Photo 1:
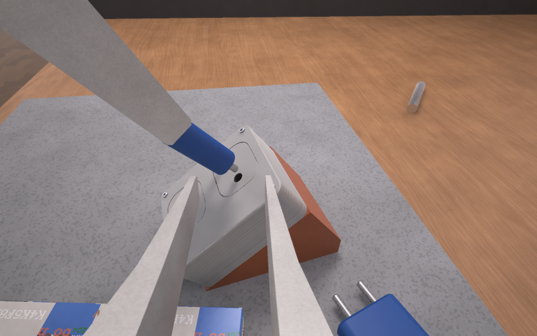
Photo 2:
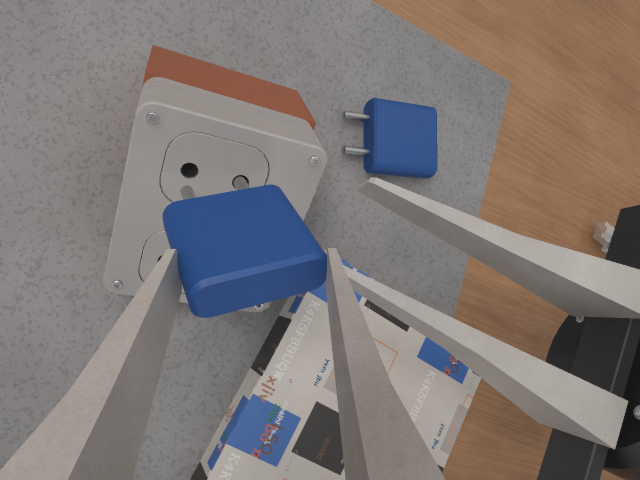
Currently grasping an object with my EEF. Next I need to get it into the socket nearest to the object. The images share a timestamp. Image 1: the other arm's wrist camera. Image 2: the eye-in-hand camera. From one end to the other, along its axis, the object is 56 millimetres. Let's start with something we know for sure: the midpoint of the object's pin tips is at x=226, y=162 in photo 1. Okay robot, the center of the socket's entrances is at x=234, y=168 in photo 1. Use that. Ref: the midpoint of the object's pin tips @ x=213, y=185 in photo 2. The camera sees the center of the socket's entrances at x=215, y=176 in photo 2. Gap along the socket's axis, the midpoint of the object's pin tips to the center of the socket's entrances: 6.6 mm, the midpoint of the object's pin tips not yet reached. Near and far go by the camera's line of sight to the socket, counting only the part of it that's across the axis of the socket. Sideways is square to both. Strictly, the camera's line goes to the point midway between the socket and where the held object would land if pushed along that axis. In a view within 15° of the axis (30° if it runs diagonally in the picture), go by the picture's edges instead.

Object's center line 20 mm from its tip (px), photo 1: x=205, y=148
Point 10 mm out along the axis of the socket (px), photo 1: x=223, y=159
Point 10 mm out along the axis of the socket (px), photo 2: x=216, y=189
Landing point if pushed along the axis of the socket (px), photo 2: x=212, y=177
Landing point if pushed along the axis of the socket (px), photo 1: x=232, y=167

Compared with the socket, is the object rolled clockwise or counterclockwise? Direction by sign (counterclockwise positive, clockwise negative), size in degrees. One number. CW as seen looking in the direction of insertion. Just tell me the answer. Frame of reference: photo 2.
19

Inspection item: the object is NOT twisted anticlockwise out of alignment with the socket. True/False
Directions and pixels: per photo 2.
False

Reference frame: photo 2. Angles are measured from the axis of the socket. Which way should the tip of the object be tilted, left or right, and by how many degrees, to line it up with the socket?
Right, 12 degrees

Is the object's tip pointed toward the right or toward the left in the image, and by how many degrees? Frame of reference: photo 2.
Toward the left, 12°

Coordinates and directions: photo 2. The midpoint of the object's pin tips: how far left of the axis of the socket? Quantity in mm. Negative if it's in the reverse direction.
1.1

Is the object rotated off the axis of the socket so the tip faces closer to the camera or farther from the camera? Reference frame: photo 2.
Closer

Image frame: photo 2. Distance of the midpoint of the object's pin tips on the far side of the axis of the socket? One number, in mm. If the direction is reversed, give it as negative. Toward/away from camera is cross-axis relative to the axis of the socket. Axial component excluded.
0.2
